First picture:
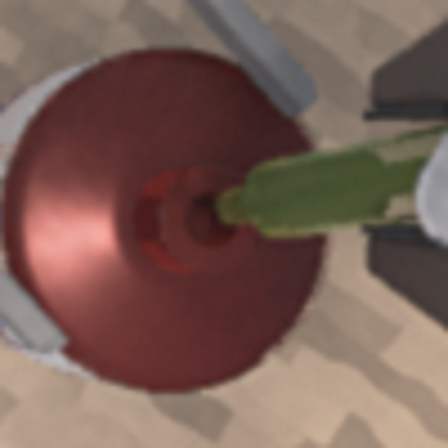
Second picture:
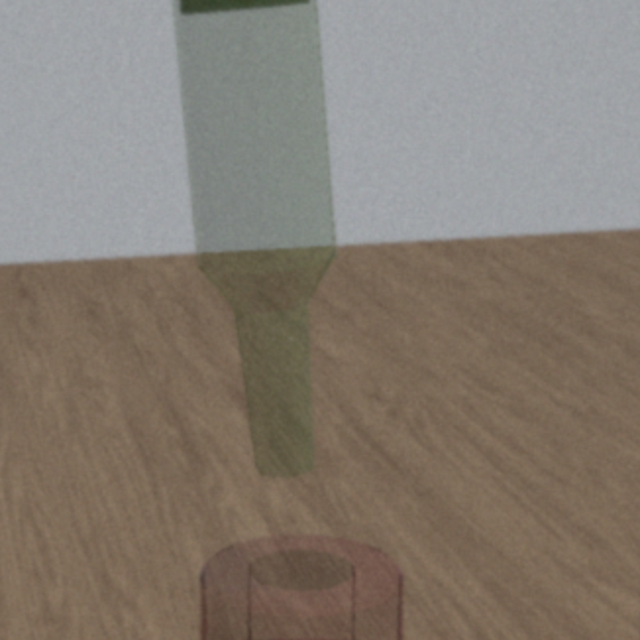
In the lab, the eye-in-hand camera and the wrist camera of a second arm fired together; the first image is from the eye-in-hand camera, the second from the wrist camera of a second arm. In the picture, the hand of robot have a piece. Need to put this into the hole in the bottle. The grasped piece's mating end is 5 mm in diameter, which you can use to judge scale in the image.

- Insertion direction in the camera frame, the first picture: [-0.36, 0.07, 0.93]
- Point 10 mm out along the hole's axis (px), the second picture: (300, 430)
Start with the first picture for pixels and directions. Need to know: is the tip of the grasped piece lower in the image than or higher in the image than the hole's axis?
Higher
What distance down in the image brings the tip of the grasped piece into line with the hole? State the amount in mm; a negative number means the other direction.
+1.6
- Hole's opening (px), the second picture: (301, 569)
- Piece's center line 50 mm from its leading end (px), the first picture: (420, 175)
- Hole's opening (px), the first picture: (211, 219)
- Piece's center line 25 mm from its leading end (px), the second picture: (252, 95)
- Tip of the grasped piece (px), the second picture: (285, 468)
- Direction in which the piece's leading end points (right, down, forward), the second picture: [0.09, 0.97, 0.21]
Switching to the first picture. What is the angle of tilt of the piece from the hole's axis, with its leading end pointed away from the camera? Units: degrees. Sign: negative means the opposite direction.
-3.5
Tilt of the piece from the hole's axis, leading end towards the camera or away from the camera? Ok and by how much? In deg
Towards, 3.5 degrees
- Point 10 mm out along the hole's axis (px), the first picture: (237, 219)
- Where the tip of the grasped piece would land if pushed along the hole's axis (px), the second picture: (285, 575)
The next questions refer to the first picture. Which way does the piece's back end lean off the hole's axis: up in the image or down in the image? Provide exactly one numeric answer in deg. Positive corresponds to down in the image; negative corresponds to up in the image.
-2.9
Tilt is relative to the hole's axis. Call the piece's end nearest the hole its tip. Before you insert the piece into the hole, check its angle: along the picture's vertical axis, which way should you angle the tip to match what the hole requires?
Up
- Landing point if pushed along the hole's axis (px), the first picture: (212, 207)
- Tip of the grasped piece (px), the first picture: (231, 207)
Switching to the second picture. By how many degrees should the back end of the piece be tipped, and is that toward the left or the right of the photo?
4.5°, toward the right.
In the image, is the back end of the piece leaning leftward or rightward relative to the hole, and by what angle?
Leftward, 4.5°
